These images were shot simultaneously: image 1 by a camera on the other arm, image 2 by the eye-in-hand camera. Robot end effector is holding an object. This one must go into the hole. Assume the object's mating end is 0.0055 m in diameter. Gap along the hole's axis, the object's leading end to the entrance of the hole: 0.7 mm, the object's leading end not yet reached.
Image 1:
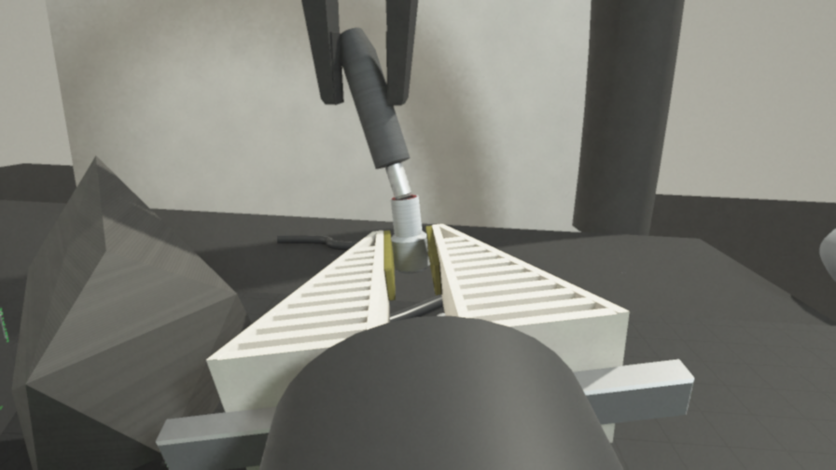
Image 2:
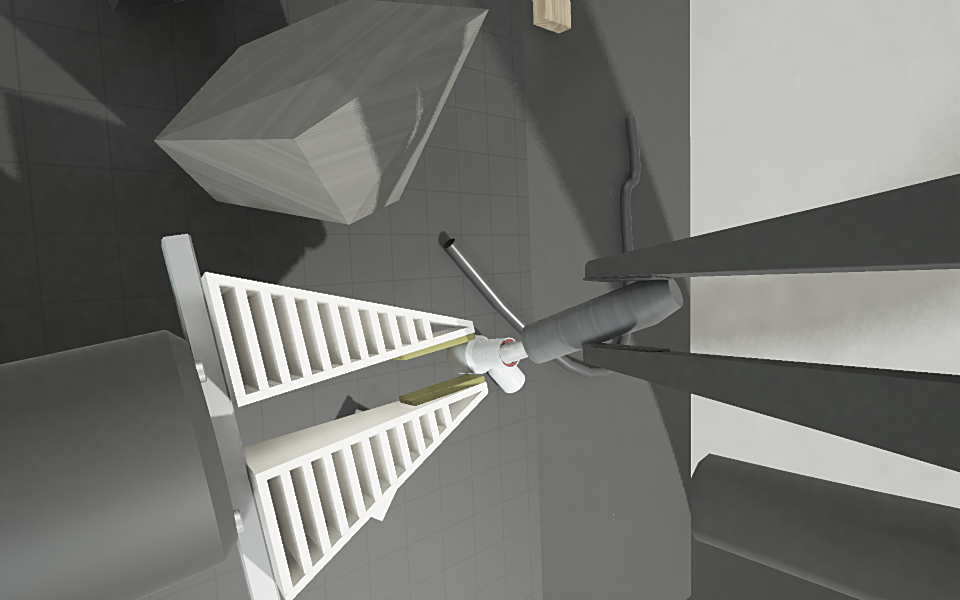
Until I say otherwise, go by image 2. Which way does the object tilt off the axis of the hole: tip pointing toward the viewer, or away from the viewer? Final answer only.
Toward
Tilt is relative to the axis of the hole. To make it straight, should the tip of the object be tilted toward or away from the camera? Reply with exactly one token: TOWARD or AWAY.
AWAY
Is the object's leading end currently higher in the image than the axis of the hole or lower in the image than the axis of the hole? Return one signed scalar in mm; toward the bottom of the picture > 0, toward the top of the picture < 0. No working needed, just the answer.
+0.6
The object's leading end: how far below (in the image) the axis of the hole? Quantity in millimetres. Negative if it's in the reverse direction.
+0.6
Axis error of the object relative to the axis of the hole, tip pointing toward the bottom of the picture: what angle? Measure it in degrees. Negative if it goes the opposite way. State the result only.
+14
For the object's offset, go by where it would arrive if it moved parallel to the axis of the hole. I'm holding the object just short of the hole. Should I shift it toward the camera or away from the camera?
I should shift it away from the camera.
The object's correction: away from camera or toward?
Away from the camera.
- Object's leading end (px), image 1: [403, 197]
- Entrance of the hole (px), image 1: [404, 197]
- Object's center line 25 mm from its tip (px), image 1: [378, 119]
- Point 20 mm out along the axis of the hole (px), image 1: [397, 133]
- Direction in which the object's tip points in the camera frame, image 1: [0.31, 0.95, 0.05]
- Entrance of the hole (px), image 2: [509, 352]
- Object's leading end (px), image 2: [503, 355]
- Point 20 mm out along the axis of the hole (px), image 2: [562, 350]
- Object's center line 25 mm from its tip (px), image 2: [576, 328]
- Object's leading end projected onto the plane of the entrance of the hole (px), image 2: [501, 355]
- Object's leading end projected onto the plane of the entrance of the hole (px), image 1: [404, 199]
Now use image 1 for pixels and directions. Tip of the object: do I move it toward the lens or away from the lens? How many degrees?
Away from the lens, 13°
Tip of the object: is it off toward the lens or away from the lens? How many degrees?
Toward the lens, 13°
